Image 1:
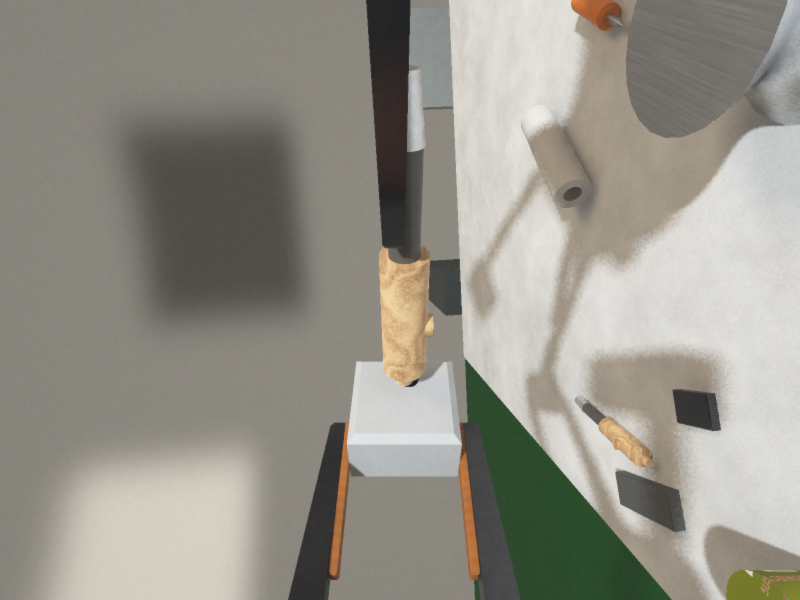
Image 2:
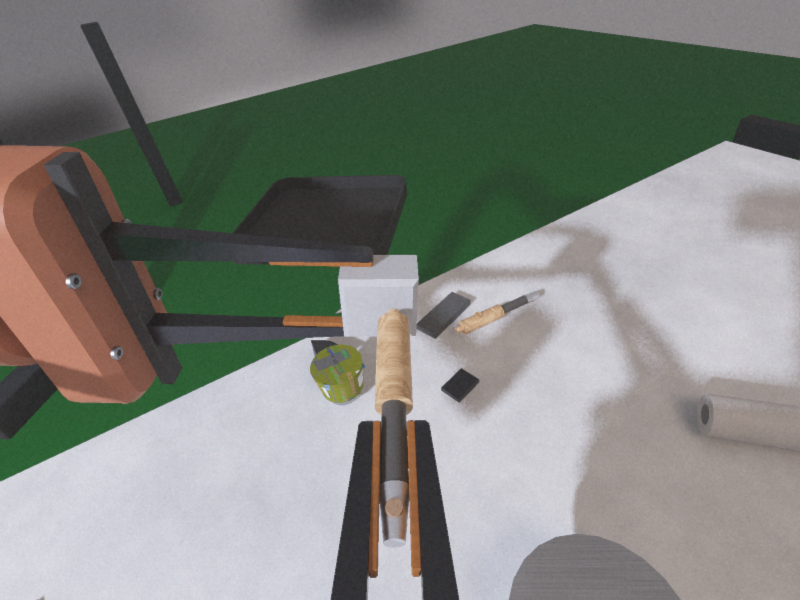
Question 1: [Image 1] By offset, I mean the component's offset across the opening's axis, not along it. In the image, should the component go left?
No
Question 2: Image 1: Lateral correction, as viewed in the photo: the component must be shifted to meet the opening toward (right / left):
Right
